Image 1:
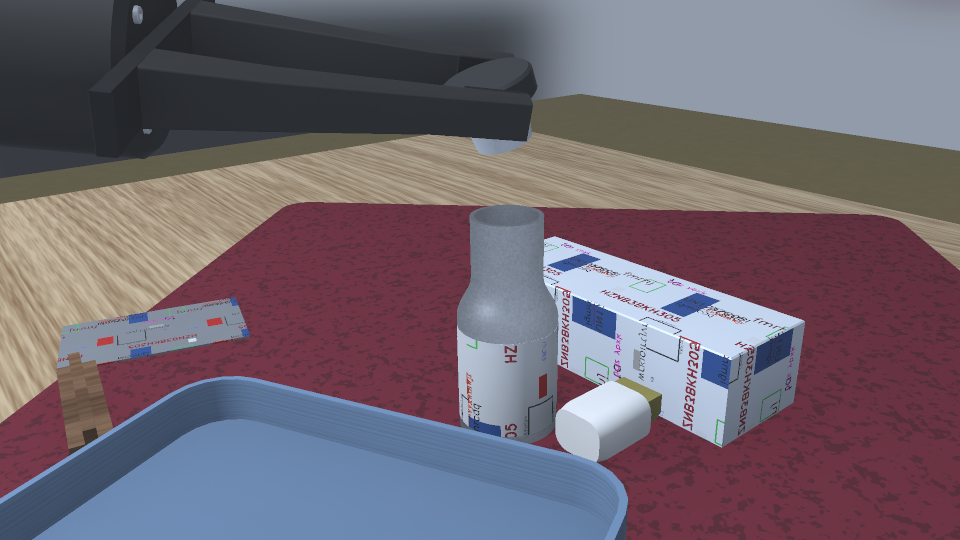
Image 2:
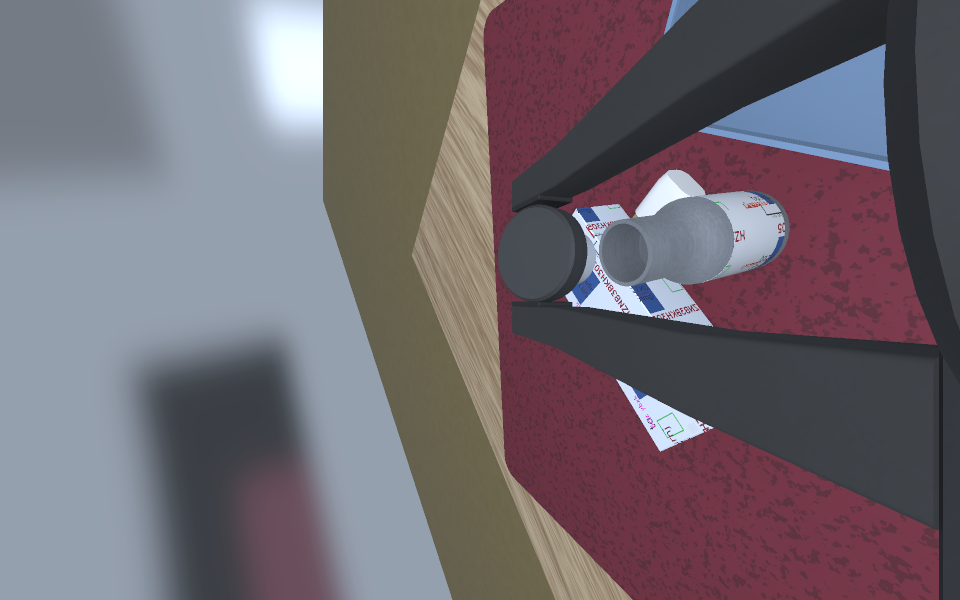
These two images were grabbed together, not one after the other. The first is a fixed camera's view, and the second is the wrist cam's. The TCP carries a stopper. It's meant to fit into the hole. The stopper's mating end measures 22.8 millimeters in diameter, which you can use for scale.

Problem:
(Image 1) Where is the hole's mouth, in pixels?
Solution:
(506, 215)
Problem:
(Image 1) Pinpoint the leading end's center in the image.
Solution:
(504, 140)
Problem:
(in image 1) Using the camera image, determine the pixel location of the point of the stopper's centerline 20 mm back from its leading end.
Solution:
(487, 87)
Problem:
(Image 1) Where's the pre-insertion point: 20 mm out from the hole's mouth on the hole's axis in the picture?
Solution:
(506, 160)
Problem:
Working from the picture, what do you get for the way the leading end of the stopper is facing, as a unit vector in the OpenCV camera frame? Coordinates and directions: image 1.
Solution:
[0.29, 0.80, 0.52]
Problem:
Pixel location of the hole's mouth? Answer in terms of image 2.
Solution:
(623, 253)
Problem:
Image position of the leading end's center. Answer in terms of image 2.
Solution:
(571, 258)
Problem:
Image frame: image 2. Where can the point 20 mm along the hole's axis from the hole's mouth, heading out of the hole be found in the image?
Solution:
(585, 260)
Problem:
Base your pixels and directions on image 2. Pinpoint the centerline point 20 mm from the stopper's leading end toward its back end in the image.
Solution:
(538, 254)
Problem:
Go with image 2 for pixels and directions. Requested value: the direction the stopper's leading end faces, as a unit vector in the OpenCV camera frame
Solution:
[0.71, 0.00, 0.70]
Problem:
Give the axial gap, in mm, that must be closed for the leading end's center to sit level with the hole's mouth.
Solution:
27.4 mm
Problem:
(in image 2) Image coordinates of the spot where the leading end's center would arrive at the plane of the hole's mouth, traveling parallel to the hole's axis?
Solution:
(624, 248)
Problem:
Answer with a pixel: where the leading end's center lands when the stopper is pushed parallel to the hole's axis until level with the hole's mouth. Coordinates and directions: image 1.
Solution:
(504, 216)
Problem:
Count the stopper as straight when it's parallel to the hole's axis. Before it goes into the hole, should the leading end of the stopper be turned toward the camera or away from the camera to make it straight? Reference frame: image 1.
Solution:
toward
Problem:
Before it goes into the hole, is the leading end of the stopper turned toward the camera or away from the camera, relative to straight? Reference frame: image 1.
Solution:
away
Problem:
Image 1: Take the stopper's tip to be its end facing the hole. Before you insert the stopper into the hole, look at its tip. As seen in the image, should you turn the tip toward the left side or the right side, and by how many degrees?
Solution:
The left side, 16 degrees
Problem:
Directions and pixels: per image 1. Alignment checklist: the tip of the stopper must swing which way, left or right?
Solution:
left
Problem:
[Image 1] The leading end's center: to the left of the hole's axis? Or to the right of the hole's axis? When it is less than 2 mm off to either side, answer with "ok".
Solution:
ok
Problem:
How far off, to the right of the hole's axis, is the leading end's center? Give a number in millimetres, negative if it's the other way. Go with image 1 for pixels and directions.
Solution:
-0.7
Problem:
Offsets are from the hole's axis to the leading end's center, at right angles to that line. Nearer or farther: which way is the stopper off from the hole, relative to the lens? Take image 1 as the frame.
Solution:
Nearer
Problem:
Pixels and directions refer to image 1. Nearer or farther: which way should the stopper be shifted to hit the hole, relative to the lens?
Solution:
Farther
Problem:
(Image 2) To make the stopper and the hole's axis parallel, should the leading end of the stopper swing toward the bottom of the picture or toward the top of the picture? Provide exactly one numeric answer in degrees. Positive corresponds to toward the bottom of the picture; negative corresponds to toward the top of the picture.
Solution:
-10
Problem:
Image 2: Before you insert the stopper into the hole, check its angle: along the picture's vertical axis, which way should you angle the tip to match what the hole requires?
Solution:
Up
